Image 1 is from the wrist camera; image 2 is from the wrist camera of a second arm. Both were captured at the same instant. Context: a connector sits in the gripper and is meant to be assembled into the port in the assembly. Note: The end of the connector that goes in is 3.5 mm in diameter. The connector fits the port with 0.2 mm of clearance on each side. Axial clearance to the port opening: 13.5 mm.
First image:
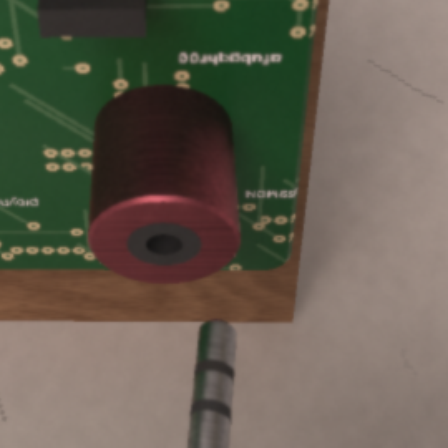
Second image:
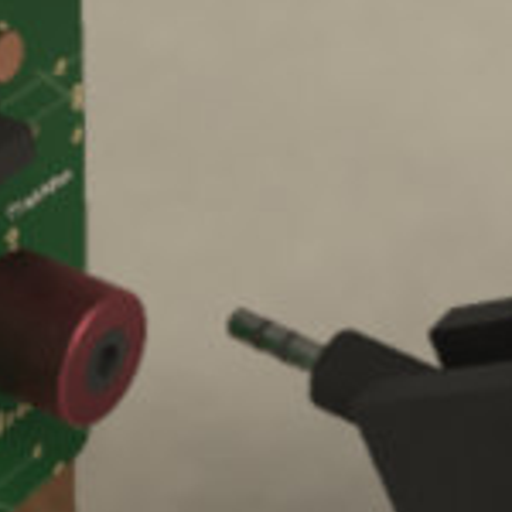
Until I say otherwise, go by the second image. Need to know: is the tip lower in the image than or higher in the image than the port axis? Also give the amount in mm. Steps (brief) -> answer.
Tip at (233, 320), port at (106, 360)
Gap along the axis ≈ 13.5 mm
Pushed straight in, it lands at (132, 279)
Its miss has a component of 85.1 px up in the image
Scale that way ≈ 8.98 px/mm
Offset = 85.1 / 8.98 = 9.5 mm
Answer: higher, 9.5 mm
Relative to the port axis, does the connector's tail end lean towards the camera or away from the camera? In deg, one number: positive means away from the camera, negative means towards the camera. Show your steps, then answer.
If it were straight, the connector would be seen about 64° from end-on
It's seen about 57° from end-on
Its tail end leans 64 - 57 = 7° towards the camera, so its tip points away from the camera
Answer: -7
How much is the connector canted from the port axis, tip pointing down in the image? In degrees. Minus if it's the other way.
-3
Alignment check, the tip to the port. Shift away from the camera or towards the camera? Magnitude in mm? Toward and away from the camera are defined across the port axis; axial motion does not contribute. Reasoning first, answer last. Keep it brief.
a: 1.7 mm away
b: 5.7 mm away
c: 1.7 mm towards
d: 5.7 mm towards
The second image: tip at (233, 320), port at (106, 360)
The first image: tip at (218, 326), port at (164, 244)
Let g be the gap along the axis, d the offset away from the second image's camera, and s the offset downward in the second image
s ≈ -9.5 mm
In the second image it looks 10.9 mm out along the axis: 0.88 g + 0.48 d + 0.01 s = 10.9
In the first image it looks 4.9 mm across the axis (right is positive): 0.76 d - 0.65 s = 4.9
Solving: g = 13.4 mm, d = -1.7 mm
Answer: a
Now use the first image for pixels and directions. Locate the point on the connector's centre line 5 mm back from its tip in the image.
(213, 379)
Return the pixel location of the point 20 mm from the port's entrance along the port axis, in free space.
(165, 440)
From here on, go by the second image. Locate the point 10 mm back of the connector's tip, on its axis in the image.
(305, 354)
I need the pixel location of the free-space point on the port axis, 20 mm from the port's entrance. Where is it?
(255, 425)
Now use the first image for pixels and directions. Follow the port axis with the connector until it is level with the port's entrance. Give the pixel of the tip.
(211, 199)
